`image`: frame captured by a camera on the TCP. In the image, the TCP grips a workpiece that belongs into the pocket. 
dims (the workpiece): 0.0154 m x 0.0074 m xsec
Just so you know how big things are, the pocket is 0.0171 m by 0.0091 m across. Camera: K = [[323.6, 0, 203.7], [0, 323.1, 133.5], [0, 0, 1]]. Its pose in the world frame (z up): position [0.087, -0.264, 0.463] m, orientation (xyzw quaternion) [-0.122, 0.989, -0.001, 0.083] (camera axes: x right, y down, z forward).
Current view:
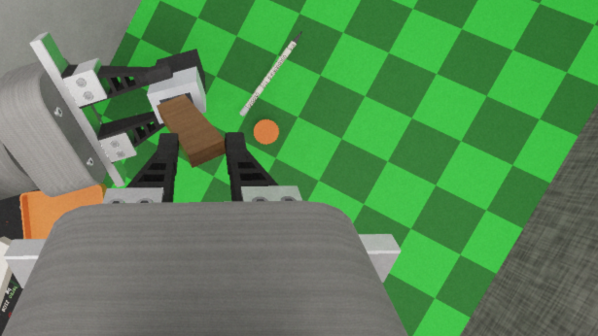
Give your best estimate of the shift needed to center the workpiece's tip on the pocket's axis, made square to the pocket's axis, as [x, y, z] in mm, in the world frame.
[-2.3, 1.3, -1.7]

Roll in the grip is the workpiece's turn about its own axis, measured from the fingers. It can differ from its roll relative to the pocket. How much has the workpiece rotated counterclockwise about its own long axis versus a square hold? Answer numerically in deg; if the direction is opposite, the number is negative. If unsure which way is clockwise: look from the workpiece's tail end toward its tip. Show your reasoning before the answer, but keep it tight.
Across its tip, its midline runs from [159, 110] to [184, 100]
Square in the fingers, that would run from [158, 107] to [185, 103]
So it's rolled about 14° counterclockwise
Final answer: 14

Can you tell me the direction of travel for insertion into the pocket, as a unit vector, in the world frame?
[0.28, -0.53, -0.80]

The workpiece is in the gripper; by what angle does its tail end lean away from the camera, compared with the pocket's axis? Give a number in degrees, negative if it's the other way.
-9

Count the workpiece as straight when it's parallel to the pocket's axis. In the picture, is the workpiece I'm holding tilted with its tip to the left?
Yes

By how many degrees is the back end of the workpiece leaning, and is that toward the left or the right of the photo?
20°, toward the right.

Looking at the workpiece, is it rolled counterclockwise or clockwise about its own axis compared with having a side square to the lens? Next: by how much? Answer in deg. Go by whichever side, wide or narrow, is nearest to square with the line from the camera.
clockwise, 16°

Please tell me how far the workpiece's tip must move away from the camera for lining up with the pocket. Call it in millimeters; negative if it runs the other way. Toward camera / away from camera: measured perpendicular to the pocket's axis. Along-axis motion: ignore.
1.9

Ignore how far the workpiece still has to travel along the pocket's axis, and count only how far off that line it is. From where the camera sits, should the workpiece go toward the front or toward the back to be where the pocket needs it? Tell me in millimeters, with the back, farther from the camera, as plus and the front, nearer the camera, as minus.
+1.9 mm
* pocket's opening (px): [177, 103]
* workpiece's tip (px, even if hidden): [172, 105]
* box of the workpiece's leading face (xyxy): [157, 95, 186, 115]
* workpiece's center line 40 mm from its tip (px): [200, 142]
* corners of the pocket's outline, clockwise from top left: [159, 100], [190, 92], [195, 106], [164, 114]
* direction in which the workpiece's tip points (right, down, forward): [-0.37, -0.45, 0.81]
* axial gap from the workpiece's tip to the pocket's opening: 6.2 mm
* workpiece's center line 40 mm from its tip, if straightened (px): [165, 153]
